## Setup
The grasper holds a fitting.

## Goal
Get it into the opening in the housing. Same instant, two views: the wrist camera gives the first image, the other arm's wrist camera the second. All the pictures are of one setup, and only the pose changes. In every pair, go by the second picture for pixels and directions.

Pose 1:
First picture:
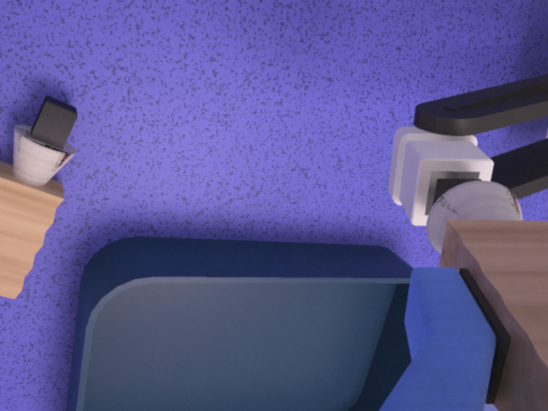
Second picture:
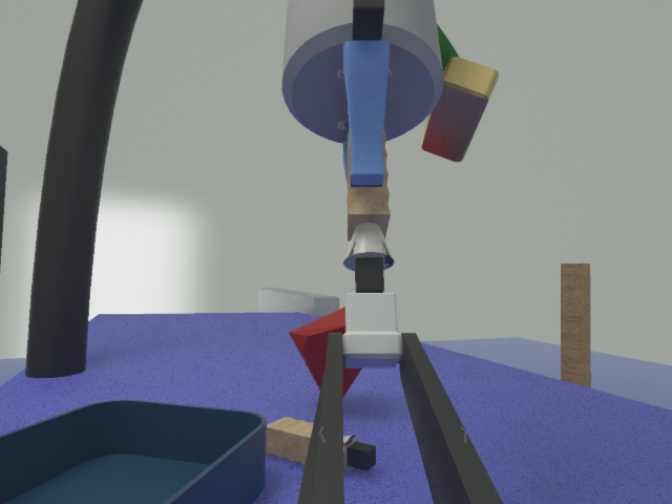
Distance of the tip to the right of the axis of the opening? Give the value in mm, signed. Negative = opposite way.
0.0

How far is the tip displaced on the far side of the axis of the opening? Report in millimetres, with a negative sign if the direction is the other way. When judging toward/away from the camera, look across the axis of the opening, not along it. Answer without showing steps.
0.0

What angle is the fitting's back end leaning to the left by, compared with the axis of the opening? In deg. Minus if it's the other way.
0

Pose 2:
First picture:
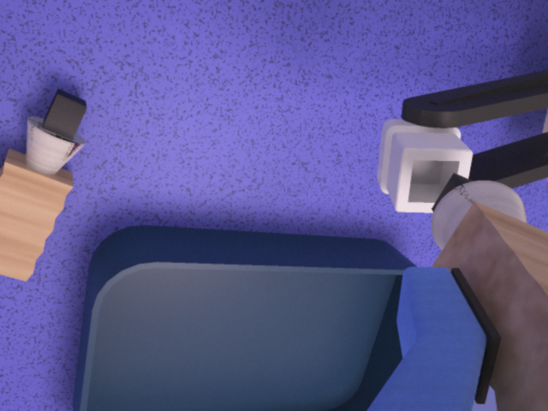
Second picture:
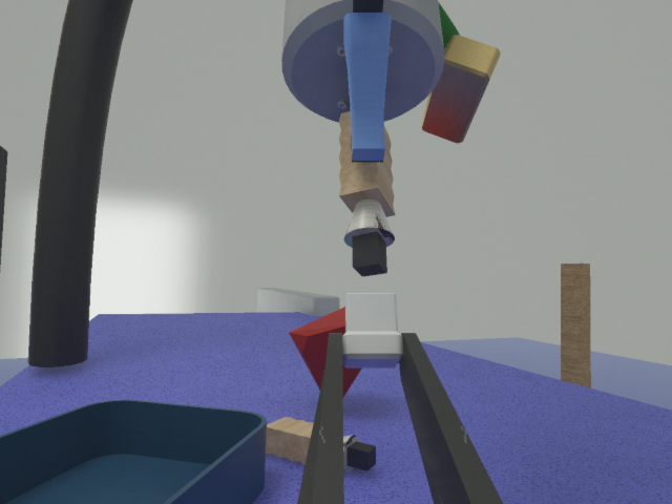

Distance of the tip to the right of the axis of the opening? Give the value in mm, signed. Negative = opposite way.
0.5

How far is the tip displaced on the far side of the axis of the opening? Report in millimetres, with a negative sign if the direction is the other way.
-3.9

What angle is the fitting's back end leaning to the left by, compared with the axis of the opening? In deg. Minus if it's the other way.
0

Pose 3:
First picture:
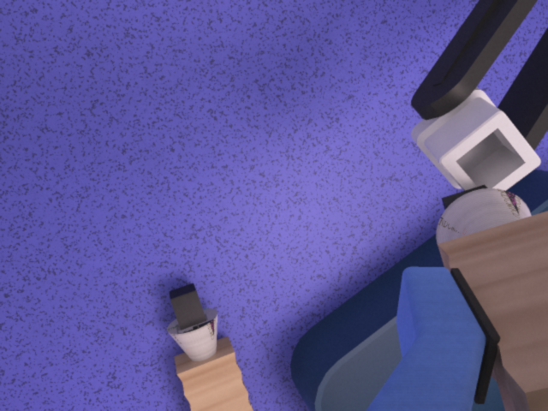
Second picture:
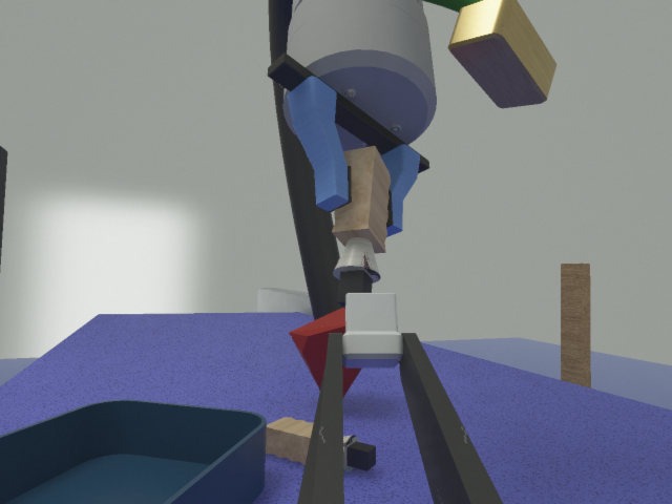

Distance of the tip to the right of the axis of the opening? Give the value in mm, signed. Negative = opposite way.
-6.3

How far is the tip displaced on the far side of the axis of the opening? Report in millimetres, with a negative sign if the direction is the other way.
11.1

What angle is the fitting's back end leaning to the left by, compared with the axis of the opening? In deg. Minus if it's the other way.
-6

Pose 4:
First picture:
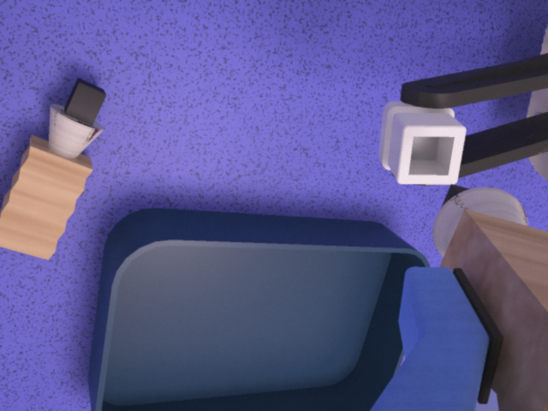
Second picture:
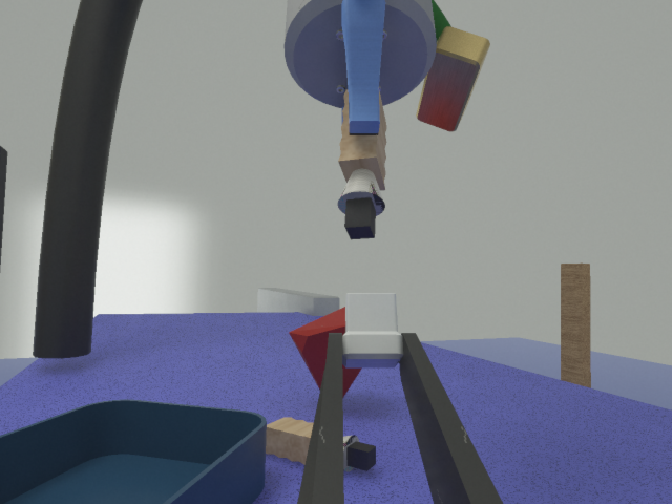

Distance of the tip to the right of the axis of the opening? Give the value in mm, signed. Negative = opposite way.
-3.2

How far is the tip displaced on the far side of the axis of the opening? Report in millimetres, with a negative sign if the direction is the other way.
-0.5

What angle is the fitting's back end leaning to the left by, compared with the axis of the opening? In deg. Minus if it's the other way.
-4
